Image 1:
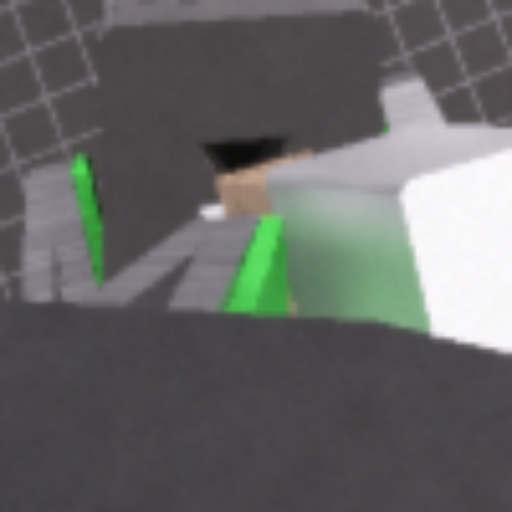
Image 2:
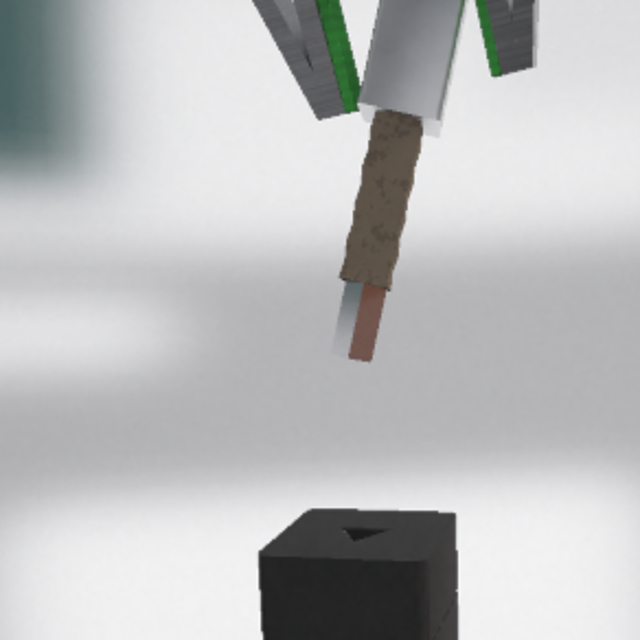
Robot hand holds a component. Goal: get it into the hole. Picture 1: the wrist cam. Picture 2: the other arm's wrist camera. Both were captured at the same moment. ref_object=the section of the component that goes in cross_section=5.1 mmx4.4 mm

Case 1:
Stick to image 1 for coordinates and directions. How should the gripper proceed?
Swing the component's back end 12° to the left and 9° toward the bottom of the picture, pivoting on its tip. Twist it 10° clockwise, as seen from its back end. Shift the component 1.1 mm to the right and 0.8 mm toward the bottom of the picture. Then guide it straight in.
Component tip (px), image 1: (240, 221)
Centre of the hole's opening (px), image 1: (243, 166)
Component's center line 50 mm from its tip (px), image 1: (502, 267)
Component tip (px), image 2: (349, 358)
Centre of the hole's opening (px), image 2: (362, 532)
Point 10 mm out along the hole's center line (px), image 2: (359, 452)
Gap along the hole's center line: 21.3 mm
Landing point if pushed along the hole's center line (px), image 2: (356, 530)
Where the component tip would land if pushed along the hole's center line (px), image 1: (228, 155)
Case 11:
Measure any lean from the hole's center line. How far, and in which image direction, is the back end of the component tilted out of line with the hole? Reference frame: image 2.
14° to the right
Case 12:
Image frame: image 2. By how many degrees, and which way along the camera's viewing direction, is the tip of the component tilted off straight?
6° toward the camera
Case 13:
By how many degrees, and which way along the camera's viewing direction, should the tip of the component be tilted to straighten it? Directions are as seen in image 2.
6° away from the camera
